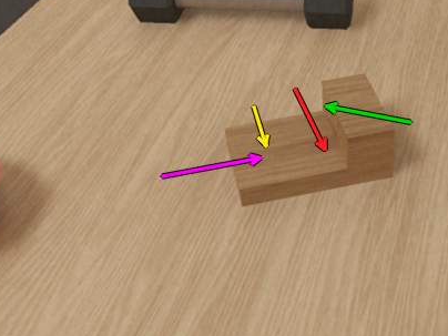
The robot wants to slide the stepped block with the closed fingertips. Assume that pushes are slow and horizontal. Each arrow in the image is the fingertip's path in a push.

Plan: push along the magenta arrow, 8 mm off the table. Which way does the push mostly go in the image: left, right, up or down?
right

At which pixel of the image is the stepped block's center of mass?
[323, 140]

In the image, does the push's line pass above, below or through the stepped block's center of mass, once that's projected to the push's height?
Through it

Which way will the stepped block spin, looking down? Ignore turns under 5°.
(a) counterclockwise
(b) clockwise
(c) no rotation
c
